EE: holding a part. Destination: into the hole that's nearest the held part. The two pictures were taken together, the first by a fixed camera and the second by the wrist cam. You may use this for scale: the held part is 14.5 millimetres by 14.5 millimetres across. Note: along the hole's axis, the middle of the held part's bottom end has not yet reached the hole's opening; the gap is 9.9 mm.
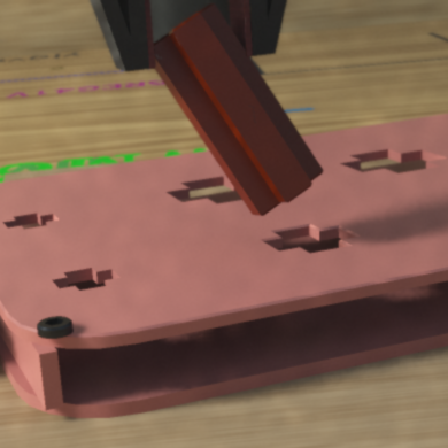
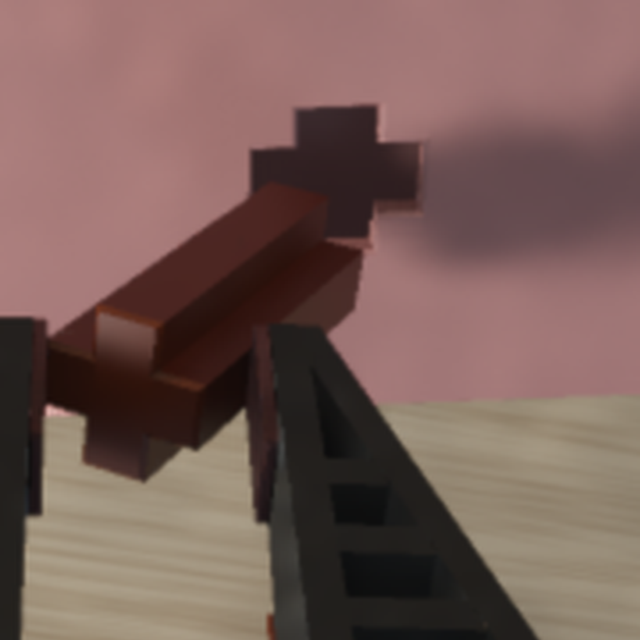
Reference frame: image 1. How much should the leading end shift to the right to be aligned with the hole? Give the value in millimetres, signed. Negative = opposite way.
3.7

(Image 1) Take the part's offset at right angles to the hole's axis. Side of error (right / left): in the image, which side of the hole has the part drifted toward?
Left

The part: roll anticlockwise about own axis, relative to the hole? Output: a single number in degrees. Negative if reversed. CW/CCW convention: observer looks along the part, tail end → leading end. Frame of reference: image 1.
-5

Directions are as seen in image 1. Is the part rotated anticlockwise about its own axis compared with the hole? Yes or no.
no

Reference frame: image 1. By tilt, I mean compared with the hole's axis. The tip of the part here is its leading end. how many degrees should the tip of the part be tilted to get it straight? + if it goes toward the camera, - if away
-3°

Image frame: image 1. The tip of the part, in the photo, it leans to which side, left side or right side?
right

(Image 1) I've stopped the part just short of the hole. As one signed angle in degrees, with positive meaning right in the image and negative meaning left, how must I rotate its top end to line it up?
31°

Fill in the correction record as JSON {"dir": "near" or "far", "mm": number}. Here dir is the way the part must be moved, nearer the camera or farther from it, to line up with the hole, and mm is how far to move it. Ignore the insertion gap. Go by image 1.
{"dir": "far", "mm": 4.0}

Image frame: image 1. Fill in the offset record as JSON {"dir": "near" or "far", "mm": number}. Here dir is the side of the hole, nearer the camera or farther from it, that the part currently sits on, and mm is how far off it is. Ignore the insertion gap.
{"dir": "near", "mm": 4.0}
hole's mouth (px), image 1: (310,237)
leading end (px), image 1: (288,194)
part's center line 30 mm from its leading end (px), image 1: (199,60)
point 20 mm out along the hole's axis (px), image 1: (306,136)
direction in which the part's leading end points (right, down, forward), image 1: [0.57, 0.81, 0.15]
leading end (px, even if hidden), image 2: (290,260)
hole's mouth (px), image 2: (336,182)
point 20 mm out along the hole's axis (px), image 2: (354,304)
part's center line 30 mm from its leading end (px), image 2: (157,366)
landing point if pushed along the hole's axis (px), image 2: (284,202)
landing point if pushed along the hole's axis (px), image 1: (290,244)
